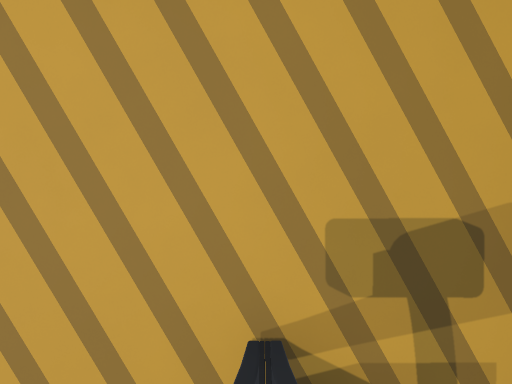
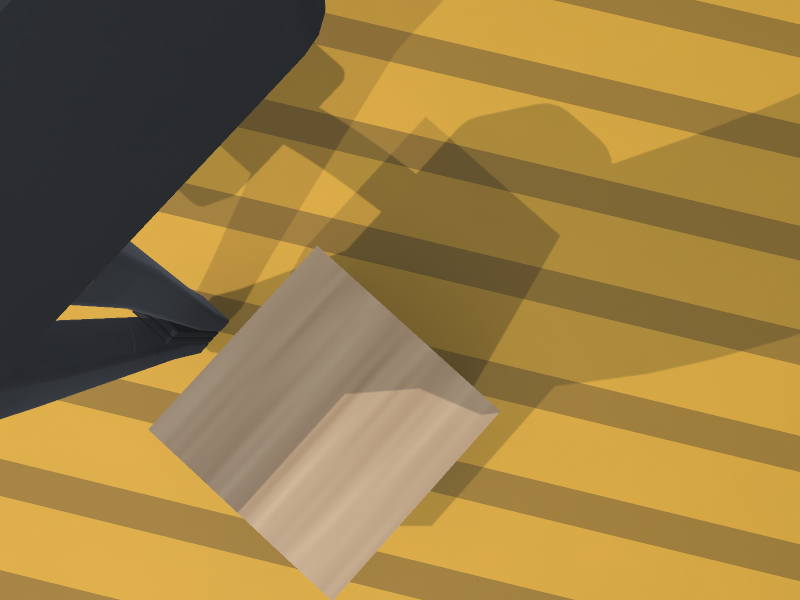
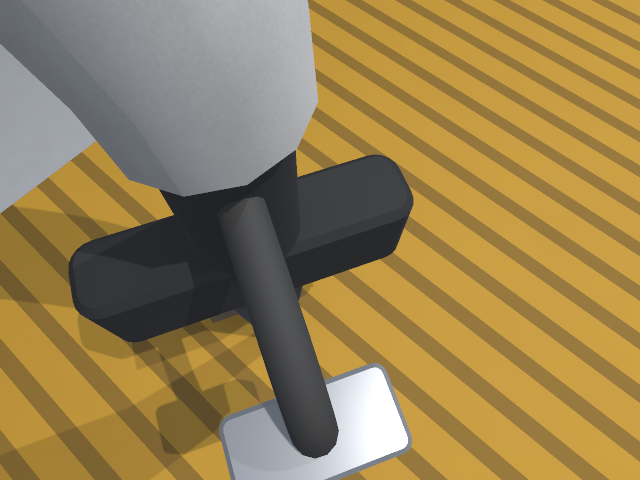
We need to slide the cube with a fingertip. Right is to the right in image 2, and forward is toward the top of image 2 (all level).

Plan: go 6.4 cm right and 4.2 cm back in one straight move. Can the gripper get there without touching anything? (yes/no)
no
